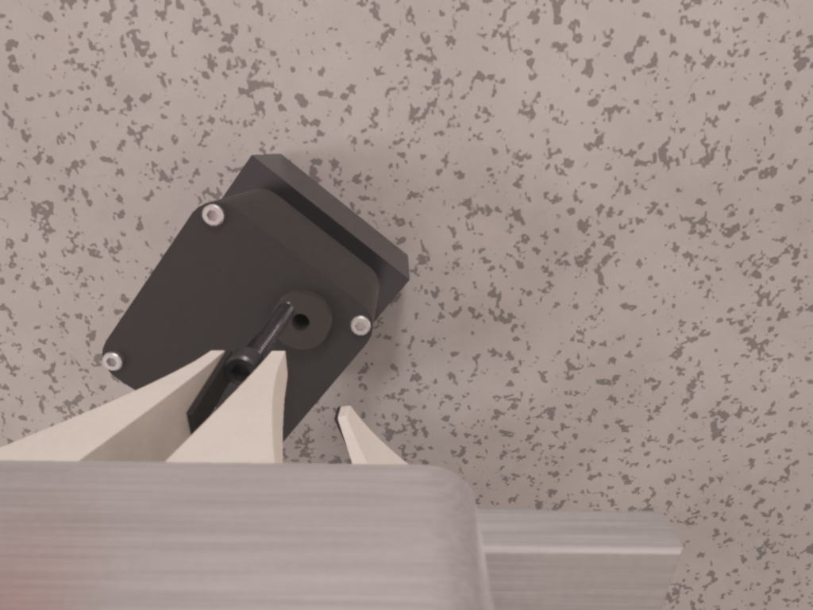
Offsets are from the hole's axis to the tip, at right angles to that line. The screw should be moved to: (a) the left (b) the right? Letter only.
b

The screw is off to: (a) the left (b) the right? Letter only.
a

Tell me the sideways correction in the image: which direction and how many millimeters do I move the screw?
Right, 1 mm

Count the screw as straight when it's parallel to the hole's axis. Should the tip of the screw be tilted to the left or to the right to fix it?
The tip should be tilted to the left.

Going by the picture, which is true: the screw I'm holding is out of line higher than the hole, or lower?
higher

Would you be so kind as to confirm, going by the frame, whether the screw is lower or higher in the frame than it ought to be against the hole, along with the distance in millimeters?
Higher, 8 mm

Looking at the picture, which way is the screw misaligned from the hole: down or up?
Up

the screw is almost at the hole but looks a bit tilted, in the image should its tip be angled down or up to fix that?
its tip should be angled down.
